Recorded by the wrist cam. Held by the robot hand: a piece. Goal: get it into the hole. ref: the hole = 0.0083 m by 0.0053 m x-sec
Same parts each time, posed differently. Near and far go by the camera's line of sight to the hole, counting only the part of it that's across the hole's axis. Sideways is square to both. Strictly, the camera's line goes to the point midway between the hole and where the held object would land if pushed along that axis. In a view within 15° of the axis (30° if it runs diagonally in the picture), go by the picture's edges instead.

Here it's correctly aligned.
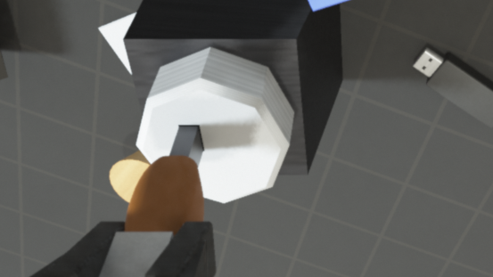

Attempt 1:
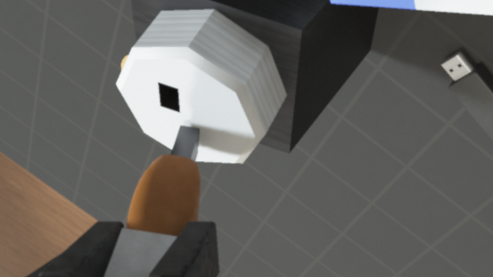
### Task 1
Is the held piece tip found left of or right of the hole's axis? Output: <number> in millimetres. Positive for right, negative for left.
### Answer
9
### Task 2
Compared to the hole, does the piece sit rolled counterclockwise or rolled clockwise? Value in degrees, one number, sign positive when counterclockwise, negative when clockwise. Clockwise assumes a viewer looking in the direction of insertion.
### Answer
-1
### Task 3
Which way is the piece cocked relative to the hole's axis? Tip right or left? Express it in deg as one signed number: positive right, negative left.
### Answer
-8

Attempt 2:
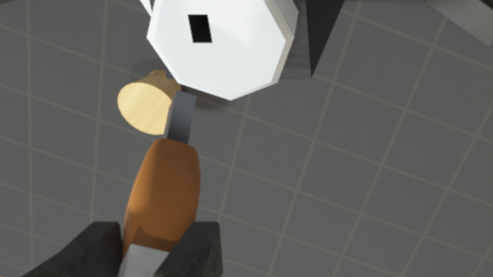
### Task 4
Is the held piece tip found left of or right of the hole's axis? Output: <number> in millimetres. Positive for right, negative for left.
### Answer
2
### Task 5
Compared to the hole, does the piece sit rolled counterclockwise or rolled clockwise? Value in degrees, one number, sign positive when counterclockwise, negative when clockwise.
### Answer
-27
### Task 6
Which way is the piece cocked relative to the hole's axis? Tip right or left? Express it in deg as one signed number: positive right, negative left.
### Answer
-7

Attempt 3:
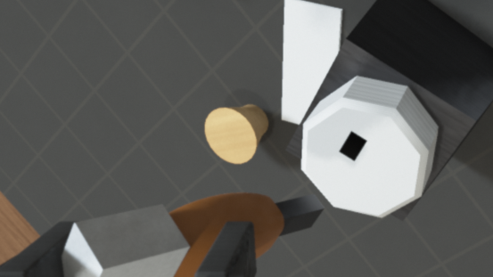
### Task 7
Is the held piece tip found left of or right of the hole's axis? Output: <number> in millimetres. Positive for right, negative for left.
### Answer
0
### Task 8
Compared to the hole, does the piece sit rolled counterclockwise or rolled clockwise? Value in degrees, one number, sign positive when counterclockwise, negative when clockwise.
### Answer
-3
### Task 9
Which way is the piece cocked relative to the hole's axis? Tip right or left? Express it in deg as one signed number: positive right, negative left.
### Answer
32

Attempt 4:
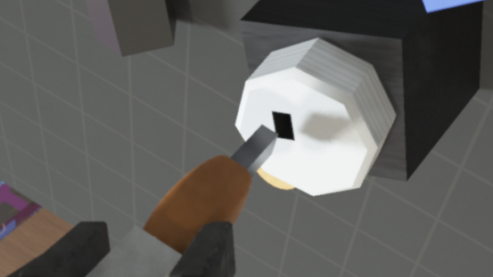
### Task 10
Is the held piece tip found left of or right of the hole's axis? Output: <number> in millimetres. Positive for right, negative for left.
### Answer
-1
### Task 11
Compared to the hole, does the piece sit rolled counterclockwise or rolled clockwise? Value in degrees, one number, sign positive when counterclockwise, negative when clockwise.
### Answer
-25
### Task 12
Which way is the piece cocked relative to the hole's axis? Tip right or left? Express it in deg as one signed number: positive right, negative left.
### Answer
4

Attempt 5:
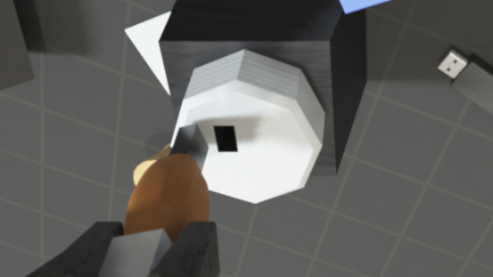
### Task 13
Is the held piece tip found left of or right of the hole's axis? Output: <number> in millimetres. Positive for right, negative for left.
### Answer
-8
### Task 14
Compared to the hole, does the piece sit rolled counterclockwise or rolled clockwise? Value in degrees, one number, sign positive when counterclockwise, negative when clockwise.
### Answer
14
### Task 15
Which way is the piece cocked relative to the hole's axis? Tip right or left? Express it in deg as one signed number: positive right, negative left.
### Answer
0

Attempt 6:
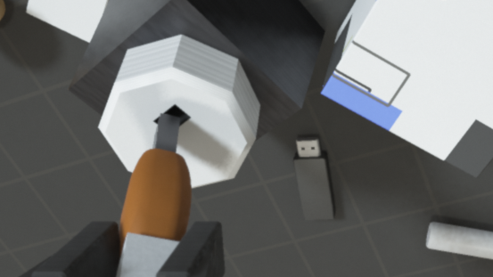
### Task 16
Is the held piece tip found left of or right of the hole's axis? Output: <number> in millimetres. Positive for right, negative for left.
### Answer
-1
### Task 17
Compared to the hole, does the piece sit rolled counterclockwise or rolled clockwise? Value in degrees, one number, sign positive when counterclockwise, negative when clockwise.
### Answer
29
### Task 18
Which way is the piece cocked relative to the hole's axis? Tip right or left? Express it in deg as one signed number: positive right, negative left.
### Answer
-5

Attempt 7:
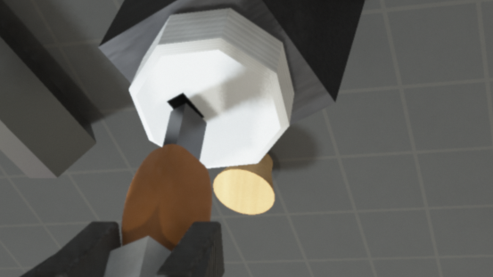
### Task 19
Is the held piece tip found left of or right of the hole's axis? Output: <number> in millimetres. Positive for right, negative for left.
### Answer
1
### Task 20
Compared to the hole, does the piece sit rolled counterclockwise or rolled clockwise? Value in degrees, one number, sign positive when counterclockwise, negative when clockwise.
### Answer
1
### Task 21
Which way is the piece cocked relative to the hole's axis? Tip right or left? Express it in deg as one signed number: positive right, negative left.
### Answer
-4
